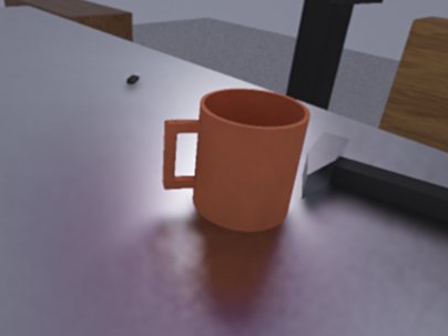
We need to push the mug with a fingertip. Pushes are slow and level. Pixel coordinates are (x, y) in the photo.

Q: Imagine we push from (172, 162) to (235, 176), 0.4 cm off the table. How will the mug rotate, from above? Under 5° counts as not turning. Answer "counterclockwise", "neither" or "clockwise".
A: clockwise
